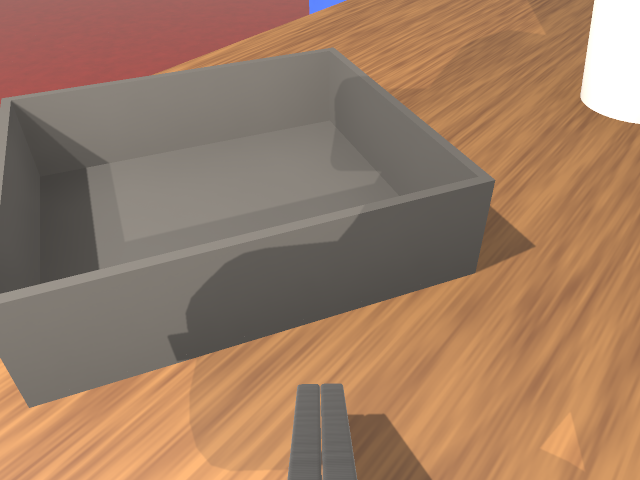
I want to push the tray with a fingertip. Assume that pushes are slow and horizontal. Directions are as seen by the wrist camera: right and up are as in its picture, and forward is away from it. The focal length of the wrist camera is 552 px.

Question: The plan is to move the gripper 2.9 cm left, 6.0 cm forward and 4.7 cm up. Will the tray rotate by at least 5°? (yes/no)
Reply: no

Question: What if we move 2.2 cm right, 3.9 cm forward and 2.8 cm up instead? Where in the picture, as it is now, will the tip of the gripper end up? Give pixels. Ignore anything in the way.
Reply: [386, 296]

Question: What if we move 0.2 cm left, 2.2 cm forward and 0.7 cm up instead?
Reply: [314, 370]

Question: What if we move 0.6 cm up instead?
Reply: [320, 394]

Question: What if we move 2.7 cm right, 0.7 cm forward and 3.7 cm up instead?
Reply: [418, 274]

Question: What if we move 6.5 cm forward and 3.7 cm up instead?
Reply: [320, 266]

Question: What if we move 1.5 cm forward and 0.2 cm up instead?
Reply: [320, 391]
